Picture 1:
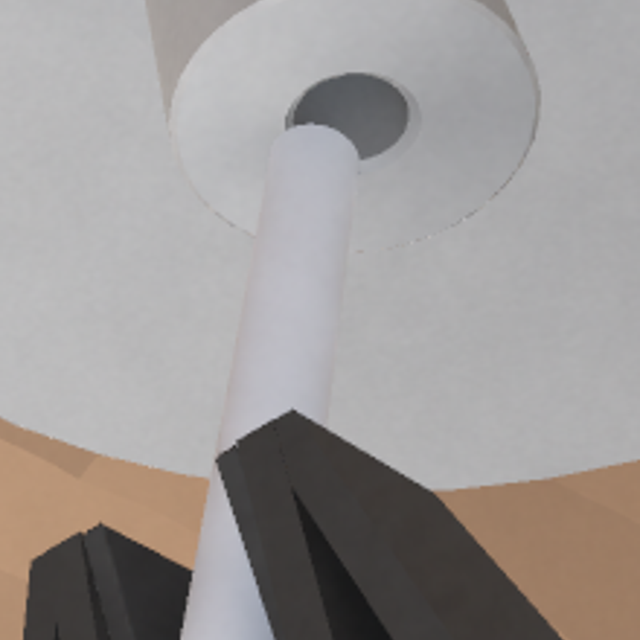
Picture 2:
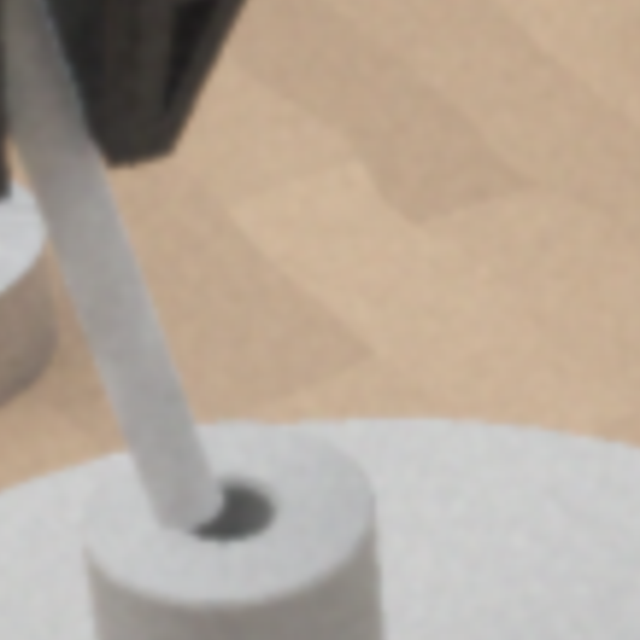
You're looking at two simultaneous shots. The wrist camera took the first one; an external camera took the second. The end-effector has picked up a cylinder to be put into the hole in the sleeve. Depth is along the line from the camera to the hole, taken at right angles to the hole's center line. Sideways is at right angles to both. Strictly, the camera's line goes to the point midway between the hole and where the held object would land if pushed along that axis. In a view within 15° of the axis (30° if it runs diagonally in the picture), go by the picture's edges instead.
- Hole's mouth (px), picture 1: [352, 124]
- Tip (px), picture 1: [315, 156]
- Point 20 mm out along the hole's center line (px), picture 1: [427, 369]
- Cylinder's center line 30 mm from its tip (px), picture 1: [258, 525]
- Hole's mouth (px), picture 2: [227, 508]
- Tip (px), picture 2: [189, 512]
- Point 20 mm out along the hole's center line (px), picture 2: [203, 269]
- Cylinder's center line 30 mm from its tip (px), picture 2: [48, 128]
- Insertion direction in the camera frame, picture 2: [0.02, 0.73, 0.68]
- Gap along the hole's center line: 0.7 mm
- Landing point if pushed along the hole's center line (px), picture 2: [190, 519]
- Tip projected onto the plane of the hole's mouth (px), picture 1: [312, 149]
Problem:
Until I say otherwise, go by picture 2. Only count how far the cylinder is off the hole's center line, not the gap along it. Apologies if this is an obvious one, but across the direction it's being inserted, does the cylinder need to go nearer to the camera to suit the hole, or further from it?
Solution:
further
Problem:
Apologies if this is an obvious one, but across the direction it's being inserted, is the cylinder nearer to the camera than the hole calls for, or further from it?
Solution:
nearer
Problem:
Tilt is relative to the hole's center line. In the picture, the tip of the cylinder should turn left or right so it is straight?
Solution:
left
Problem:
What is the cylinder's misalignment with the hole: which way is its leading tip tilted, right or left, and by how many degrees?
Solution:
Right, 12 degrees
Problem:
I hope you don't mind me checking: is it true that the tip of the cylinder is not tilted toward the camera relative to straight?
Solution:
No
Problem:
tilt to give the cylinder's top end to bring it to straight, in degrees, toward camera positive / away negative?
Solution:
+8°
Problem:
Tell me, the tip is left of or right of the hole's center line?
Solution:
Left
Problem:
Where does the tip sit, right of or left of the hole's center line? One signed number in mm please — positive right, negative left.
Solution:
-2.6
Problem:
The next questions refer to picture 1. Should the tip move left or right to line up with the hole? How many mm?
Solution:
Right, 2.5 mm
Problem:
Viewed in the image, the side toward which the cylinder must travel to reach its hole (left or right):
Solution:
Right
